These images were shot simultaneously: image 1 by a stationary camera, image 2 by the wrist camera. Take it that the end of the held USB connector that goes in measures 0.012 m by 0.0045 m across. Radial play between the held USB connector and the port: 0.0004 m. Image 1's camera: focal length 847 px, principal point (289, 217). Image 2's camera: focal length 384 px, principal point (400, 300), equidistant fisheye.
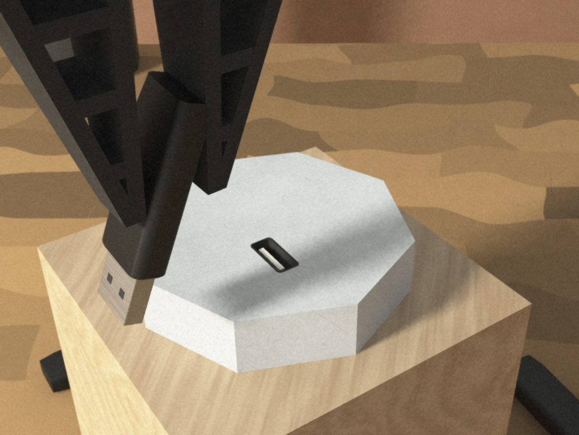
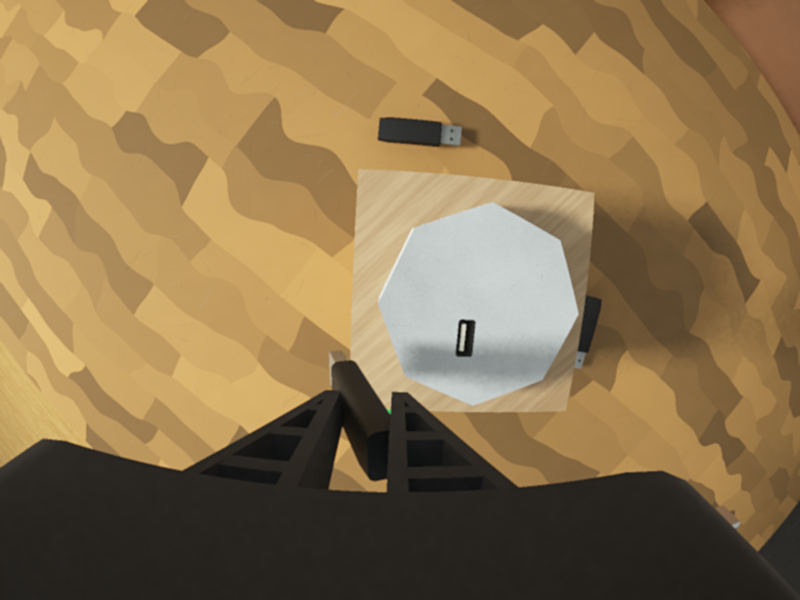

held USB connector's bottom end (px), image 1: (119, 307)
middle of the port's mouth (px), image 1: (274, 254)
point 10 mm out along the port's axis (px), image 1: (273, 220)
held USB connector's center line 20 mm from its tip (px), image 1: (142, 224)
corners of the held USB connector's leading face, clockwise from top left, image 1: (96, 292), (116, 289), (142, 323), (123, 326)
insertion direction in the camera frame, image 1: [0.02, 0.82, 0.58]
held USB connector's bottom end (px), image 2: (336, 367)
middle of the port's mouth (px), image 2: (465, 338)
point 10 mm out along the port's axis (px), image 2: (470, 346)
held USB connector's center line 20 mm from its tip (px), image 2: (350, 396)
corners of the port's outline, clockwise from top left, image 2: (459, 320), (474, 321), (471, 356), (456, 355)
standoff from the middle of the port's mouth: 11.2 mm
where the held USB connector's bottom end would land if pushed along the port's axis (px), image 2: (341, 356)
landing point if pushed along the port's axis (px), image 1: (126, 347)
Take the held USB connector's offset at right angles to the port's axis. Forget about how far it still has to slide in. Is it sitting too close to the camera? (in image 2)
No
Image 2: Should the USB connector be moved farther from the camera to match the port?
No
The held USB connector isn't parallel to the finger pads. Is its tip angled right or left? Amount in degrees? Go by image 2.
20.3° left
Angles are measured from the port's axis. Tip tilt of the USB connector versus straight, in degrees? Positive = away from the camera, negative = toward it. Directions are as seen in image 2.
-5.3°
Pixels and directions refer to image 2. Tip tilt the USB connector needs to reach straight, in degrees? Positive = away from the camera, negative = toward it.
+5.3°
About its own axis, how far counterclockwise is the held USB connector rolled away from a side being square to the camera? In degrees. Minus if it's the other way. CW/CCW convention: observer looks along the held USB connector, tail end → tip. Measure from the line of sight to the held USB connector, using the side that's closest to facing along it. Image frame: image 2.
-22.3
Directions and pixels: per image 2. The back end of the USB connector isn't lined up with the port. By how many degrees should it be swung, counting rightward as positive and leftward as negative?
-20.0°
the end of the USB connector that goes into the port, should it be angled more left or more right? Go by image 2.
right
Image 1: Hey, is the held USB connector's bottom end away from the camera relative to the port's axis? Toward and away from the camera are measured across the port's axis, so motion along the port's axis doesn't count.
no
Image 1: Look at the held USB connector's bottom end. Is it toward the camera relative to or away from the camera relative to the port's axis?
toward
